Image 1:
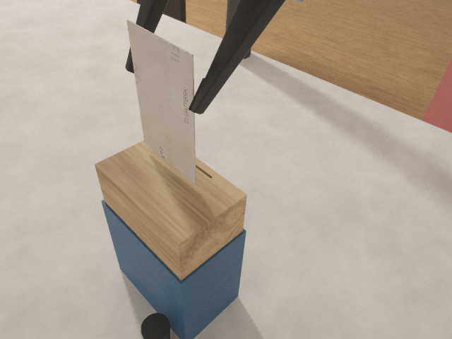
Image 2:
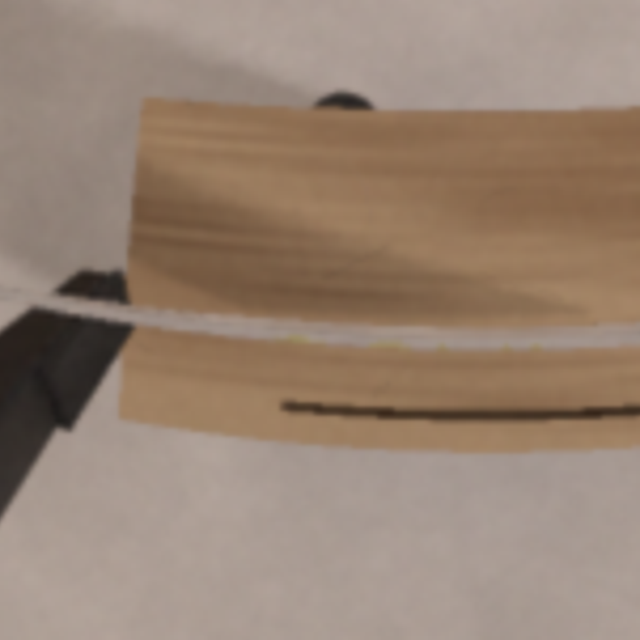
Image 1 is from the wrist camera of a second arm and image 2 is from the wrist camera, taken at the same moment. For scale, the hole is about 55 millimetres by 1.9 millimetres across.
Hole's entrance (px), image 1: [184, 157]
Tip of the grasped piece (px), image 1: [168, 161]
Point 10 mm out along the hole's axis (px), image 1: [184, 146]
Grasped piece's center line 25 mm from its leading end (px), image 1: [166, 132]
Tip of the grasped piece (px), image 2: [460, 330]
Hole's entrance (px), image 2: [463, 415]
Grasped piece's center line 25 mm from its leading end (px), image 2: [442, 332]
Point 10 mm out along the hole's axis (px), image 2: [459, 423]
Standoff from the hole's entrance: 4 mm
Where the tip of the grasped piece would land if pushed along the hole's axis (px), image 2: [462, 330]
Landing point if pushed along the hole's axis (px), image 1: [169, 166]
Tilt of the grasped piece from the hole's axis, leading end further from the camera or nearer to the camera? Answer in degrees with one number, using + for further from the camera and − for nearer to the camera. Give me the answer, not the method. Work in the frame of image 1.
2
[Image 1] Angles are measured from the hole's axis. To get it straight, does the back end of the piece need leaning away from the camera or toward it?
Away from the camera
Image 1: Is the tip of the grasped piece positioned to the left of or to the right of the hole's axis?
Left
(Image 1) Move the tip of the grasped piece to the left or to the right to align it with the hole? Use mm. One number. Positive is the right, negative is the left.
11
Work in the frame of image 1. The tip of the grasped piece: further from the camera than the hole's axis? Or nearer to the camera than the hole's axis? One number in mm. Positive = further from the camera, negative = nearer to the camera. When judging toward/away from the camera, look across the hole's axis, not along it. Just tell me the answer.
-8
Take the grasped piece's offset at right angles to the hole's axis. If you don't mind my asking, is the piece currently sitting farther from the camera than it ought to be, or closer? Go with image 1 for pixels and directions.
closer
